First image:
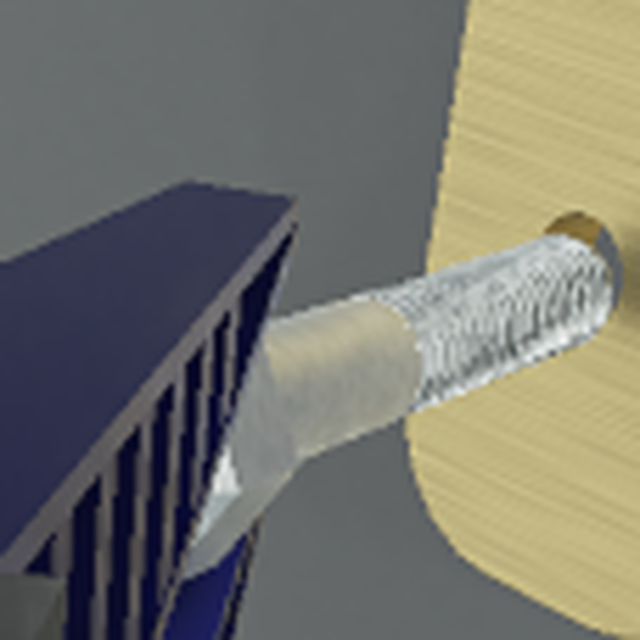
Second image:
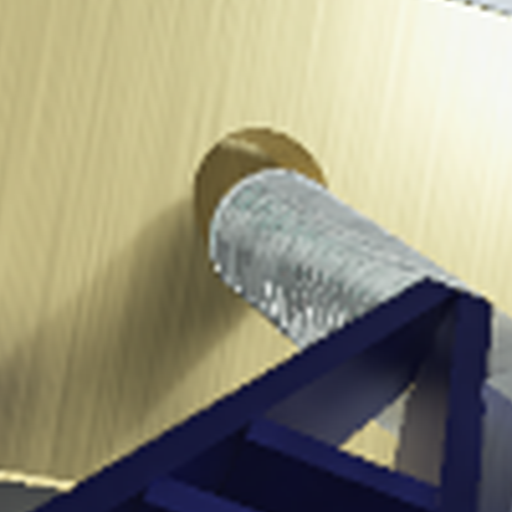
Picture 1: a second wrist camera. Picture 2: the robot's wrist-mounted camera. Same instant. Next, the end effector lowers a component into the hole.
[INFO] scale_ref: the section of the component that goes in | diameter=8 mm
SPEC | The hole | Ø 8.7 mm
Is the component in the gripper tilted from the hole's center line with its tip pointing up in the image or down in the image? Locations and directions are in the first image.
up

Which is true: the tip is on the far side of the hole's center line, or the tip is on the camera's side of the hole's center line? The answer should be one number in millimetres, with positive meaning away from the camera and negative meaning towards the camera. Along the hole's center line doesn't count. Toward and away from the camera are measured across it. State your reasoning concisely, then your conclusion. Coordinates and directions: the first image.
The first image: tip at (562, 291), hole at (577, 272)
The second image: tip at (273, 234), hole at (261, 200)
Let g be the gap along the axis, d the offset away from the first image's camera, and s the offset downward in the first image
s ≈ 1.1 mm
In the first image it looks 1.2 mm out along the axis: 0.71 g + 0.71 d = 1.2
In the second image it looks 2.0 mm across the axis (down is positive): -1.0 d - 0.03 s = 2.0
Solving: g = 3.7 mm, d = -2.0 mm
Answer: -2.0

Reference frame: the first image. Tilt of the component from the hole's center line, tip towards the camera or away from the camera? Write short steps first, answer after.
Tip at (562, 291)
30 mm back along its center line: (314, 380)
If it were straight, that would be at (187, 356)
The difference has a component of 101.6 px towards the camera
At about 11.45 px/mm, that's 101.6 / 11.45 = 8.9 mm
Its rear end leans asin(8.9 / 30) = 17° that way, so its tip points away from the camera
Answer: away

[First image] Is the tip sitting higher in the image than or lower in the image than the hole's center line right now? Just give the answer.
lower
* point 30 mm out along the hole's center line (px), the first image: (217, 331)
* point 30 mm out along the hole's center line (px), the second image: (474, 149)
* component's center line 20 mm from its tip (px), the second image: (397, 333)
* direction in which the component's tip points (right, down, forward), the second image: [-0.43, -0.34, 0.84]
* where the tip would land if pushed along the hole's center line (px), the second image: (252, 238)
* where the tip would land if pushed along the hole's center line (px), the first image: (601, 284)
